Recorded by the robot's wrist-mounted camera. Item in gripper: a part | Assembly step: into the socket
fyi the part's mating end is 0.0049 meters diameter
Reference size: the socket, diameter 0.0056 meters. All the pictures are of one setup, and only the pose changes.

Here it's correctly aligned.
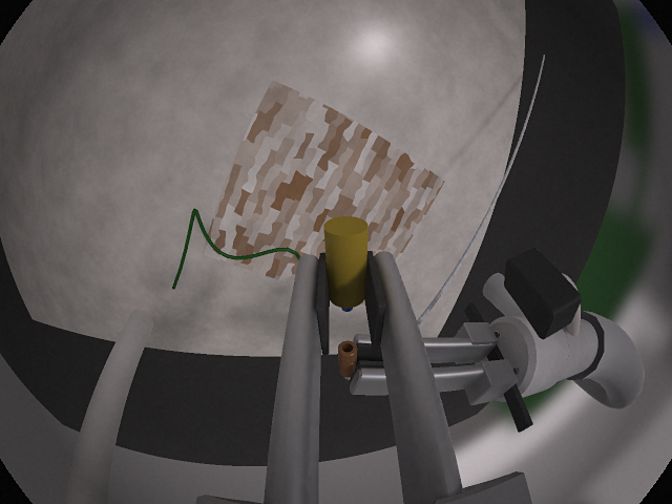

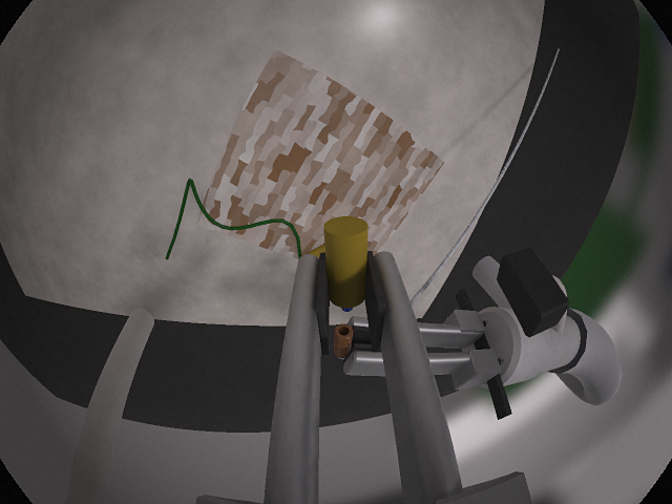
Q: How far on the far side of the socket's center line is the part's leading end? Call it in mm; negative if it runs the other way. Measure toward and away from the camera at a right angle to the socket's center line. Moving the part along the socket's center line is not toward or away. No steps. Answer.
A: -6
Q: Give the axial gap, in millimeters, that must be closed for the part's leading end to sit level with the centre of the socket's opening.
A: 28 mm

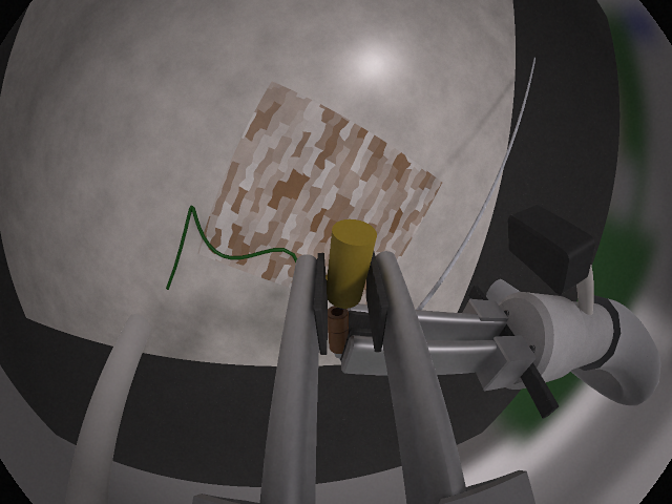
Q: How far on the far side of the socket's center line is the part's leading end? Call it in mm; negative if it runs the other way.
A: 0
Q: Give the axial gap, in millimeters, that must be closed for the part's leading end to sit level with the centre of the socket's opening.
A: 4 mm

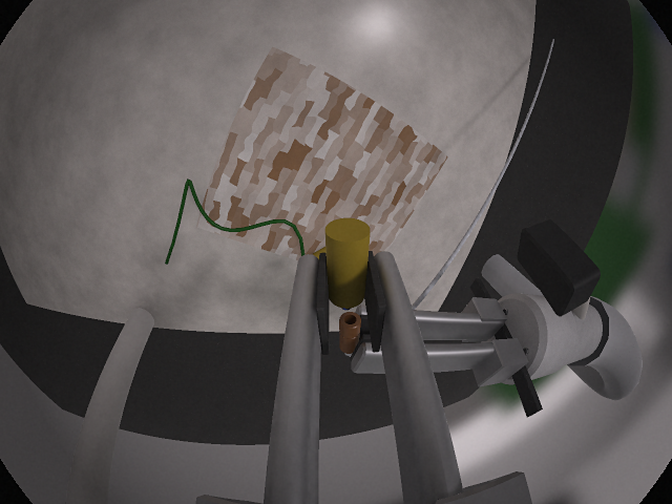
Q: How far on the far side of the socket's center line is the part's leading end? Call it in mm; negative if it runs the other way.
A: 1
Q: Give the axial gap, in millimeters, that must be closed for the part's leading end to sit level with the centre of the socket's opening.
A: 9 mm

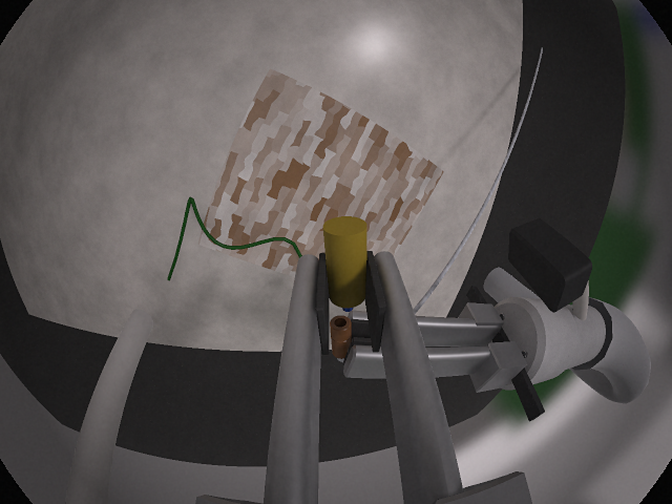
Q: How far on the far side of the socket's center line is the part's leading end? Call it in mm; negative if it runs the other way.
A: -2
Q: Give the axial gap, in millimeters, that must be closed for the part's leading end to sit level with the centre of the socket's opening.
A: 11 mm

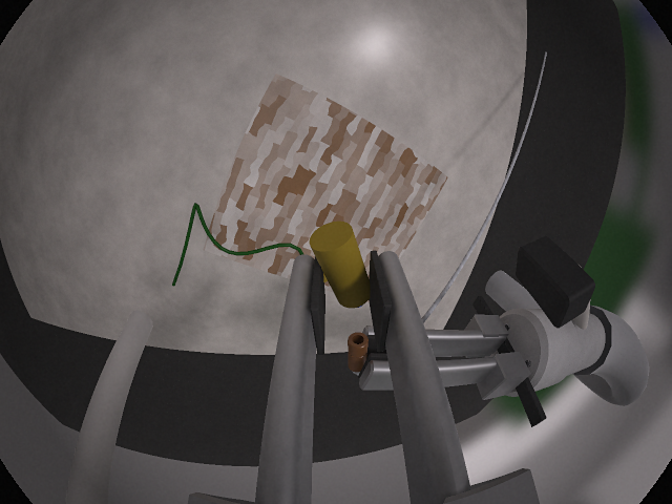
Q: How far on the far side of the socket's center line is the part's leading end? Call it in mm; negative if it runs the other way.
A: 4
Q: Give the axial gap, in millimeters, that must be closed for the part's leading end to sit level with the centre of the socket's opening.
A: 21 mm

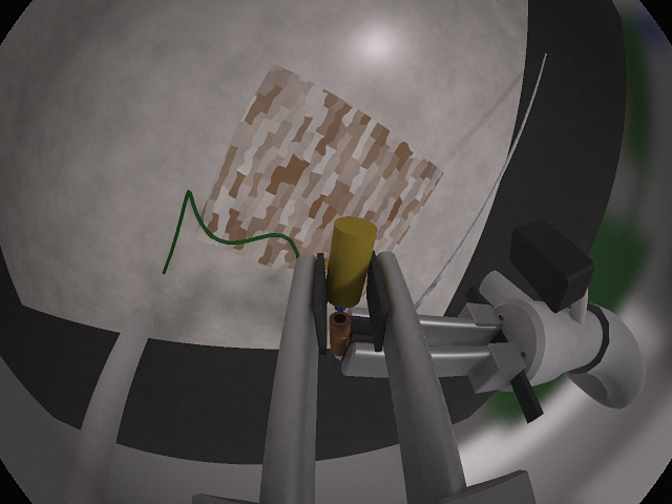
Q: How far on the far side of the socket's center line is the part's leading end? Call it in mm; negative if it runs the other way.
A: -1
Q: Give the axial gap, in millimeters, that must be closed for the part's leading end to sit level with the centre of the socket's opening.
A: 8 mm

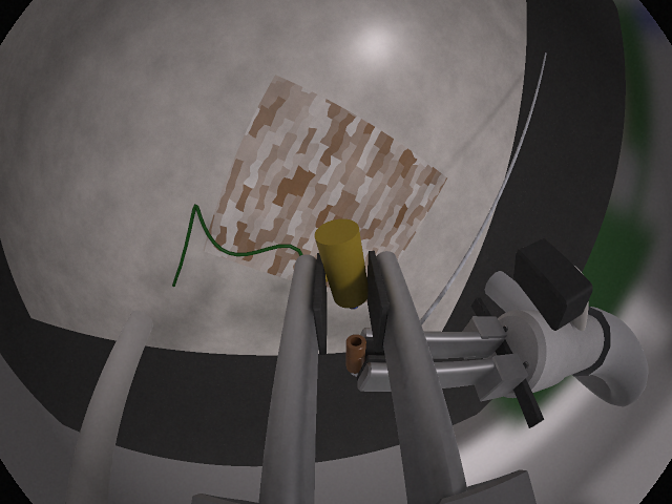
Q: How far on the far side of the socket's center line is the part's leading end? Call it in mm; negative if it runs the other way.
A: 3
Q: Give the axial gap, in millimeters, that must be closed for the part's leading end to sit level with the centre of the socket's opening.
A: 22 mm
